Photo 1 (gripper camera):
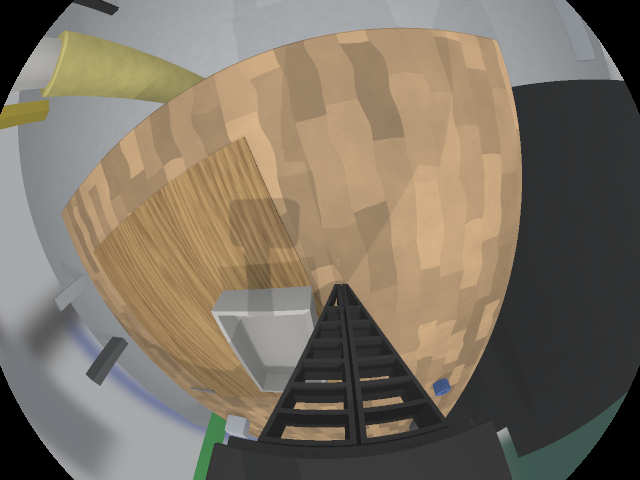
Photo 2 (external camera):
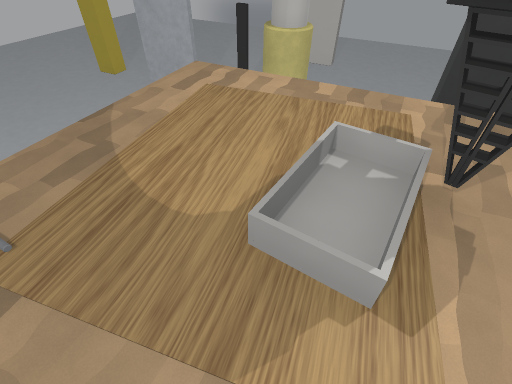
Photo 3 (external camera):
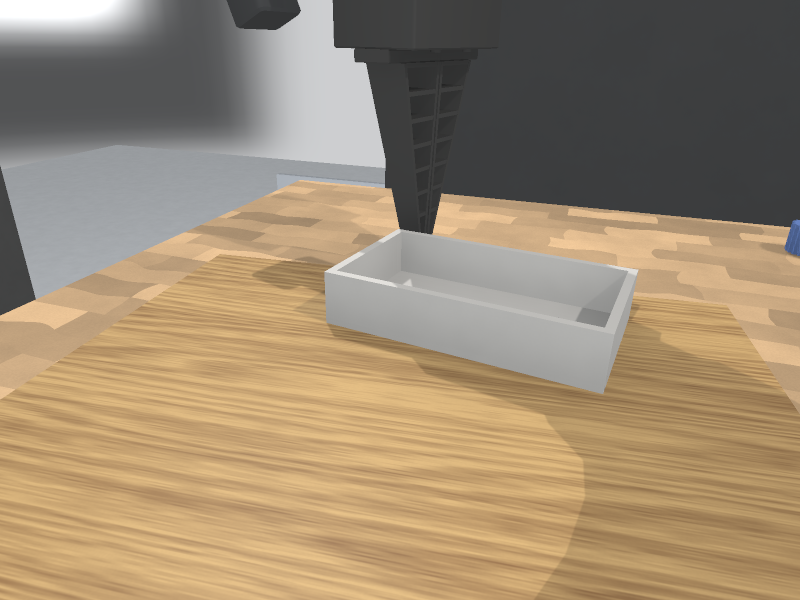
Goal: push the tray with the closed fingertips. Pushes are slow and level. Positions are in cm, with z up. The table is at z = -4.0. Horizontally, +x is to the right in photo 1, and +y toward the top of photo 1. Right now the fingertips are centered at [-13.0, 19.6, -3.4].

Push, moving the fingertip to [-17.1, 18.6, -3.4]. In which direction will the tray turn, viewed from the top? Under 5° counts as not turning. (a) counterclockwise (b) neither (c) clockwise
a

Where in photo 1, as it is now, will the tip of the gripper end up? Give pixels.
[284, 300]

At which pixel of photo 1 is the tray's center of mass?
[281, 347]
